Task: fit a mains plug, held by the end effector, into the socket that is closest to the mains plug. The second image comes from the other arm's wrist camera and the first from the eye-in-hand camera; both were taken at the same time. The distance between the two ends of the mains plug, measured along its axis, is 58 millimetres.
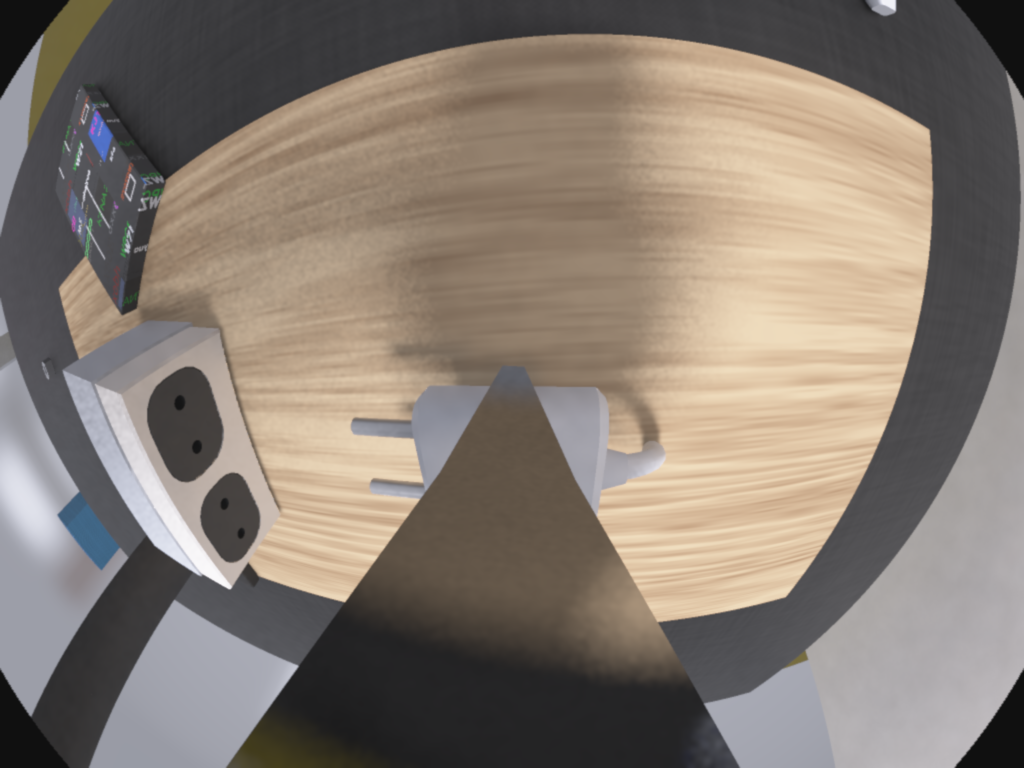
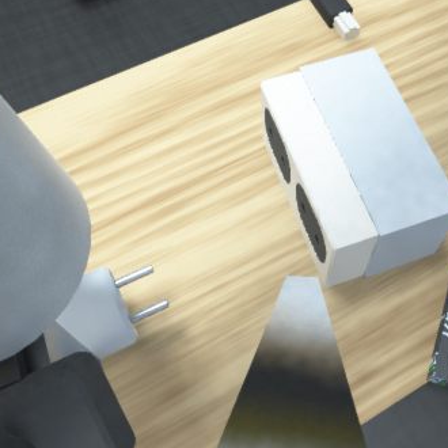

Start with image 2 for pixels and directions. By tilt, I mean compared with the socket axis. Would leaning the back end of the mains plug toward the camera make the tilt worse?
Yes

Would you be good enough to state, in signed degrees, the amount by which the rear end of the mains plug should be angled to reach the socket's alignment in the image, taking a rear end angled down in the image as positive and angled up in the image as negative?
-6.4°

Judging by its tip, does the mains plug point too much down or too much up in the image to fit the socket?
up

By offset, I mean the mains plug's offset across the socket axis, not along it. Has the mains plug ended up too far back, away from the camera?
No

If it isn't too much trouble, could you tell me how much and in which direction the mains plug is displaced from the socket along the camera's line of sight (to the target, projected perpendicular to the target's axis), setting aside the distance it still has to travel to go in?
2.6 mm toward the camera

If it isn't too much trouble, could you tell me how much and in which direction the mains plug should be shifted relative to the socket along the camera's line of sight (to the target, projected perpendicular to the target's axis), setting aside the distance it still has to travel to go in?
2.6 mm away from the camera

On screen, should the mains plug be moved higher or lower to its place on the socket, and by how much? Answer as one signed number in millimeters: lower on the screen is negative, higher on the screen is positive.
+5.6 mm

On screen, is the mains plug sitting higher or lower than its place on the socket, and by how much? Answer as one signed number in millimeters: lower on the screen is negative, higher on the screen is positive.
-5.6 mm

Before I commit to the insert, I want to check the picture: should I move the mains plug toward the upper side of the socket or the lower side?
Move it toward the upper side in the picture.
